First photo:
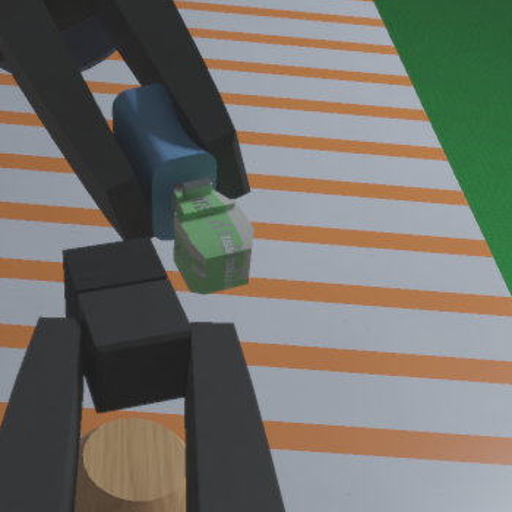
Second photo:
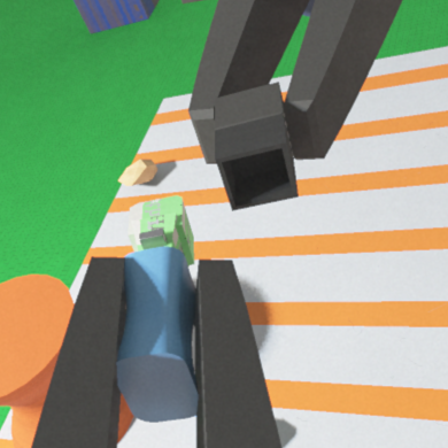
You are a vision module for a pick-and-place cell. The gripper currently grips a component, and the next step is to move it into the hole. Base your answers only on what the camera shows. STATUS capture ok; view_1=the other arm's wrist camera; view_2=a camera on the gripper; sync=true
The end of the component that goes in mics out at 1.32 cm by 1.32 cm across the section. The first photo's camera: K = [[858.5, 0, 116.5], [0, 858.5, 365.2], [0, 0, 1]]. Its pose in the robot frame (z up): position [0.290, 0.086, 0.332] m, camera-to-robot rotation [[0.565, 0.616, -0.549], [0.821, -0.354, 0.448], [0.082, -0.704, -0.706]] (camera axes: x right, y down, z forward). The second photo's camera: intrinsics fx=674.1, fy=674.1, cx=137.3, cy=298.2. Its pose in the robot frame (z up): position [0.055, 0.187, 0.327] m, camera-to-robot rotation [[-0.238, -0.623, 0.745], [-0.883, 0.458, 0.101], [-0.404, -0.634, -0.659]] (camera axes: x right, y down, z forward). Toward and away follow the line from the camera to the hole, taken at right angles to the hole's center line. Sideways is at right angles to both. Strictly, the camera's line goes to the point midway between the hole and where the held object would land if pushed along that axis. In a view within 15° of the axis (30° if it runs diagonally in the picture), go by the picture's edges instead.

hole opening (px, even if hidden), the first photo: [106, 277]
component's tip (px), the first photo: [227, 271]
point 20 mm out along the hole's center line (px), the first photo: [83, 217]
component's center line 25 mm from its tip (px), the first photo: [185, 200]
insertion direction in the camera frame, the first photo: [0.25, 0.70, -0.67]
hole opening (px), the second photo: [257, 178]
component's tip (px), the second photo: [162, 213]
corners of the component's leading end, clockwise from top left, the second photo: [139, 202], [176, 195], [185, 224], [149, 231]
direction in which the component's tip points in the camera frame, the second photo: [0.04, -0.72, 0.69]
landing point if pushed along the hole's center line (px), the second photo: [162, 212]
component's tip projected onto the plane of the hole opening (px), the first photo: [228, 273]
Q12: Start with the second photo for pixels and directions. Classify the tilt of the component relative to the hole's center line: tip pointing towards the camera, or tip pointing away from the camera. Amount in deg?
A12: 2° away
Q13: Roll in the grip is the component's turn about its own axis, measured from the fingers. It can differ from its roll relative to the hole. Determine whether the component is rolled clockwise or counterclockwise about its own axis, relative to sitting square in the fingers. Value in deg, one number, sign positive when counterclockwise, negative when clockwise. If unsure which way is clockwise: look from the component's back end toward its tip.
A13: 16
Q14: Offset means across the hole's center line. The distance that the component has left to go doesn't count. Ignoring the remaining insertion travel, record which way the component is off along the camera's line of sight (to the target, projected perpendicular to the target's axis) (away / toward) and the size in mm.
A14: Away, 11 mm
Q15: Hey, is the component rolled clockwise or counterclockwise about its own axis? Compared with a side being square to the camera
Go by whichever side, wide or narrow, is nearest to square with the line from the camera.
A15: counterclockwise
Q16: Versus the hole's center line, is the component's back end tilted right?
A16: yes
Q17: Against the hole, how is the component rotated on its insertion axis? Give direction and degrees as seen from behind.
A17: Clockwise 3°
